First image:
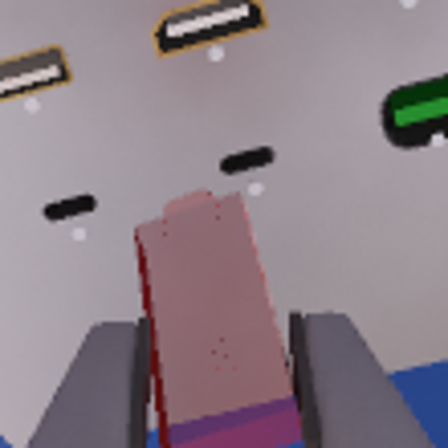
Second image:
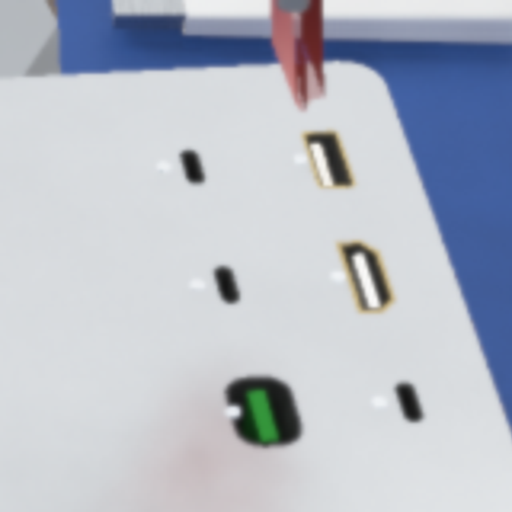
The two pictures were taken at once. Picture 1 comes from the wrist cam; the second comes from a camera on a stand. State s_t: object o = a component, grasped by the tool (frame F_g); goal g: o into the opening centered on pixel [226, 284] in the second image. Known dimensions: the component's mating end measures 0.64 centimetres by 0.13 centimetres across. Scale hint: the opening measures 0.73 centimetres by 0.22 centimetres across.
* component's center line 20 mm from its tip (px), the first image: (206, 299)
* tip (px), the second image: (298, 99)
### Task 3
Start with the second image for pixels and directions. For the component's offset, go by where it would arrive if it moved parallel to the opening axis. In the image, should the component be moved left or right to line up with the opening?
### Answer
Left
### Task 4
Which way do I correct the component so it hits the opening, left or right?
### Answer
left
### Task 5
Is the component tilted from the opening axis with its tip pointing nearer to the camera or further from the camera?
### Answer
further
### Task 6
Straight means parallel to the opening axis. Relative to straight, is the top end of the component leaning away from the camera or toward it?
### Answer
It leans 6 degrees toward the camera.
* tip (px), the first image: (187, 198)
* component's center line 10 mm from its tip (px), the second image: (297, 42)
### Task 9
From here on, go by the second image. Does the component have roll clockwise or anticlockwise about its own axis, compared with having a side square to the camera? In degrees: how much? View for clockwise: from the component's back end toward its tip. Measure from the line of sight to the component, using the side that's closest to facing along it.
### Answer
14° anticlockwise
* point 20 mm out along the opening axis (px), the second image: (243, 171)
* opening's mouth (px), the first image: (247, 160)
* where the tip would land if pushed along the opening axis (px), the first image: (187, 119)
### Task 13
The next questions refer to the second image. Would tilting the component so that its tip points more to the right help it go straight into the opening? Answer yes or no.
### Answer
no
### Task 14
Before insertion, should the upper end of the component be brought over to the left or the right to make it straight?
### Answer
right
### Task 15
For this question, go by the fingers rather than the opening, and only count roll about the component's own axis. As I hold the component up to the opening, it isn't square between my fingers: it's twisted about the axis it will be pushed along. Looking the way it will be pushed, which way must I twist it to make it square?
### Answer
Clockwise
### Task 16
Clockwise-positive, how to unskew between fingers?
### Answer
+16°
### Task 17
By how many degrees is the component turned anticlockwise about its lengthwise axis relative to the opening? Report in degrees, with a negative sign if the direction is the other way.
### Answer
3
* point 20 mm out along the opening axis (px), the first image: (253, 220)
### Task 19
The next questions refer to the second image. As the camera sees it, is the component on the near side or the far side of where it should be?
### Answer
the far side
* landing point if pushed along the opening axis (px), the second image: (274, 252)
